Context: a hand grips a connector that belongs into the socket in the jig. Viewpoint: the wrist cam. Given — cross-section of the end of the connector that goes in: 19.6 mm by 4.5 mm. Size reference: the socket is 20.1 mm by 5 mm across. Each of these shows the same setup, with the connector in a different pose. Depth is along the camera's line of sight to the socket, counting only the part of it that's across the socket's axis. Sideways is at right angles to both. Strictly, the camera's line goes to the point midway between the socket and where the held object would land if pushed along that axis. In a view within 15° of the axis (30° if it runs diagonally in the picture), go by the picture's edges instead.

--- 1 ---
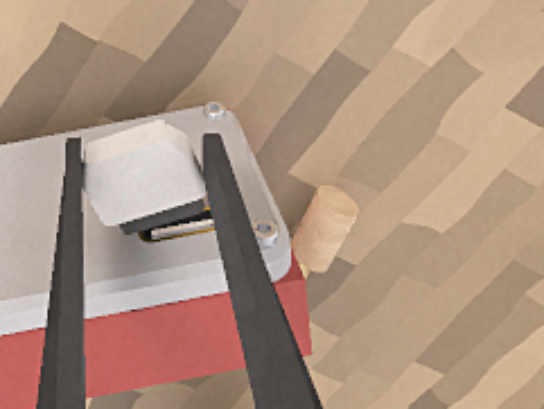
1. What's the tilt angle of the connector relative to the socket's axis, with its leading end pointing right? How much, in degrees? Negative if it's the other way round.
+12
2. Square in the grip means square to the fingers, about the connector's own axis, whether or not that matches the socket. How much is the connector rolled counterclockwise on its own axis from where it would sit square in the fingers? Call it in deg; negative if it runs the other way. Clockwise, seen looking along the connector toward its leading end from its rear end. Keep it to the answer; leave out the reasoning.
+2
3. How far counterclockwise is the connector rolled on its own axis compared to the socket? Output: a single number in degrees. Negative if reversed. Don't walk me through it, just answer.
-4
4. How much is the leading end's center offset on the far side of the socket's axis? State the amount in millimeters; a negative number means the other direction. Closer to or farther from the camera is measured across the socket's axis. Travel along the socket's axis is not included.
0

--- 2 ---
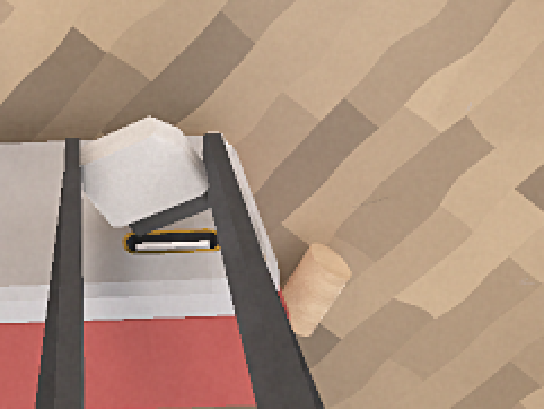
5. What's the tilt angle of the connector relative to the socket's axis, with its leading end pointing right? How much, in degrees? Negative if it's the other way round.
+28
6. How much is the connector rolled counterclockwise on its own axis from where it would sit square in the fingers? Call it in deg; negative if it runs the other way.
-4
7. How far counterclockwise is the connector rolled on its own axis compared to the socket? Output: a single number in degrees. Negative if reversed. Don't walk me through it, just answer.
-6
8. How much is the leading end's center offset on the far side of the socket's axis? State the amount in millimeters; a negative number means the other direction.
+2

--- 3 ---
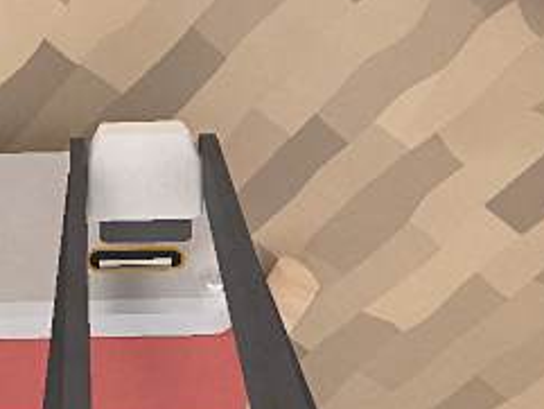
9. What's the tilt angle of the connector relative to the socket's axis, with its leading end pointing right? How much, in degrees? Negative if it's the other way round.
+1
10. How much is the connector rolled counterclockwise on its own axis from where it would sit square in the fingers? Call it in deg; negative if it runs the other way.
0
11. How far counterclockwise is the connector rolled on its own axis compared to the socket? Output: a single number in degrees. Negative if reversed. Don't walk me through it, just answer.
0
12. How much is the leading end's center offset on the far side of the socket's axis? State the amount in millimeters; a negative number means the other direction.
-1

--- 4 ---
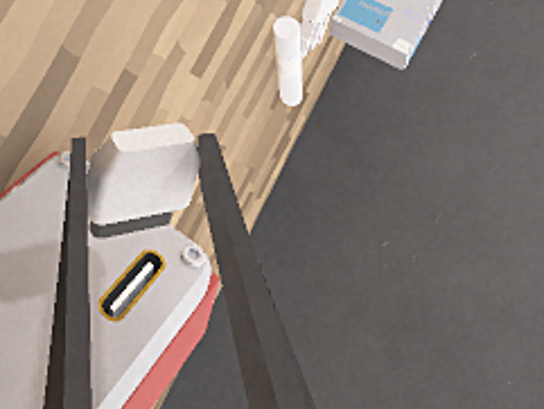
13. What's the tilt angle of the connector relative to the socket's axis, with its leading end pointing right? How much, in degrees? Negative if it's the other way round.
-3
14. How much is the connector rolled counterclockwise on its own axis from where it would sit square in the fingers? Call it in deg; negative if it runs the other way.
+22
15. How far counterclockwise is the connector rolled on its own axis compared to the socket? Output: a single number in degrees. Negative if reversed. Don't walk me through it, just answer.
-28
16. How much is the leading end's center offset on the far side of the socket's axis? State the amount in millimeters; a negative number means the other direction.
-2

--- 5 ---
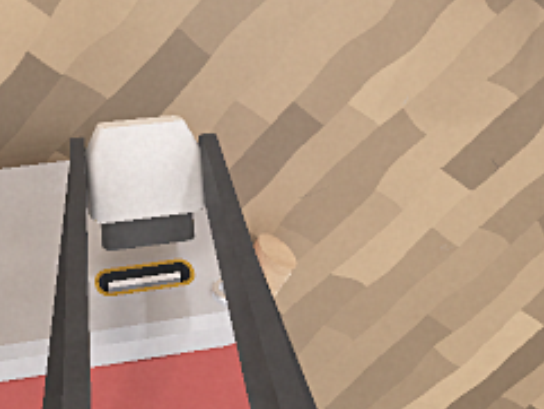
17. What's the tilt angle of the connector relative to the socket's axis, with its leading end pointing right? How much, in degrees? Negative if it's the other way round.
+4
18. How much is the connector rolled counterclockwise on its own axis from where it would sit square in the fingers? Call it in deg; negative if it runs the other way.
+11
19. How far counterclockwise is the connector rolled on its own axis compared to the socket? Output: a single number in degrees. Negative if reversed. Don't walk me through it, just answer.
+3
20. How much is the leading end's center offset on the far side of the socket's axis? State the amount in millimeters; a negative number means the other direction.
-2

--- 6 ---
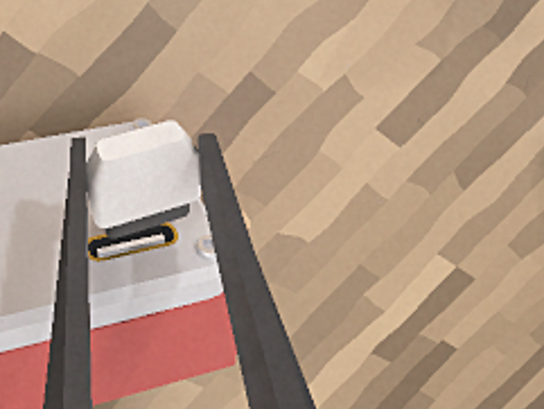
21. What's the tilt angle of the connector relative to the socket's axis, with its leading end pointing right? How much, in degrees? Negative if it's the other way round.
+6
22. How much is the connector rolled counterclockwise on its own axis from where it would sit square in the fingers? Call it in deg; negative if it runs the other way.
+14
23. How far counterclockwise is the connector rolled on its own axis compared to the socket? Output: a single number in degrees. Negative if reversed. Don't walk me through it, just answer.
-1
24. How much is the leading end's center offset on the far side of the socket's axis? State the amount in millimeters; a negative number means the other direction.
+1

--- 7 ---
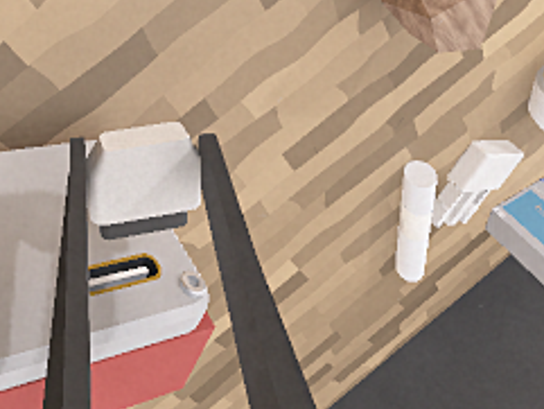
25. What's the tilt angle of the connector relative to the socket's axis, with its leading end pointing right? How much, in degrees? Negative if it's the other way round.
+18
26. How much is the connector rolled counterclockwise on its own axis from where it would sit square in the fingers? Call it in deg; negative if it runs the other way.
+11
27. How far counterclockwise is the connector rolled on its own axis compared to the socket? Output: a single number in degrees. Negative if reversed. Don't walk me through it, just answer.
-15
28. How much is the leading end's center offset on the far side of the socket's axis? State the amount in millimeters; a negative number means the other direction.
+3

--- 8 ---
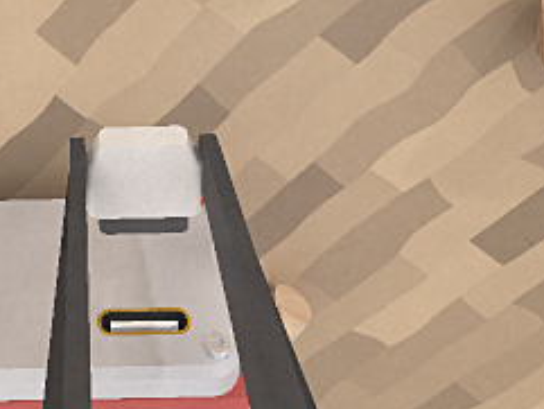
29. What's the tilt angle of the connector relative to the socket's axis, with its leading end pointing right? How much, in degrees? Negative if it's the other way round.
0
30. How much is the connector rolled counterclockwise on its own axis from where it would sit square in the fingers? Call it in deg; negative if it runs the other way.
0
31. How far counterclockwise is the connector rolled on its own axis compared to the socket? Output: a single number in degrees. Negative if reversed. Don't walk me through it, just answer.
0
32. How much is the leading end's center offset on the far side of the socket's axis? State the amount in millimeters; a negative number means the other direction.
0
